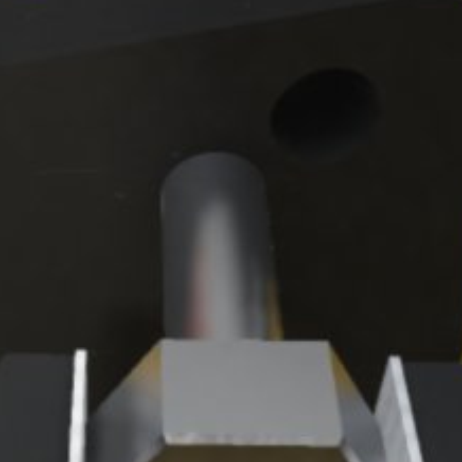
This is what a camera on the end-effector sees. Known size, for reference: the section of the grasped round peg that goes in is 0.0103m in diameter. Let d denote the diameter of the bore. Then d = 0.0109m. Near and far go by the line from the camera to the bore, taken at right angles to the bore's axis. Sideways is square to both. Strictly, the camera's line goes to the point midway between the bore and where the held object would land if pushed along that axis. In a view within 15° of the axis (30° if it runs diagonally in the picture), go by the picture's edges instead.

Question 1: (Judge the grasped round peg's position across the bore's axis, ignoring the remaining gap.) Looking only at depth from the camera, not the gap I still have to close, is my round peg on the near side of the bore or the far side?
It's on the far side.
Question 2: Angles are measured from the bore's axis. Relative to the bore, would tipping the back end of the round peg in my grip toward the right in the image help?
Yes
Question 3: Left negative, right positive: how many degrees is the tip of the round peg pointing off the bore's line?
6°
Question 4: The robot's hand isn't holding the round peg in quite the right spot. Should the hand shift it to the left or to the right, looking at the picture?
It should shift it to the right.
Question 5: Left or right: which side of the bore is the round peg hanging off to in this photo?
left
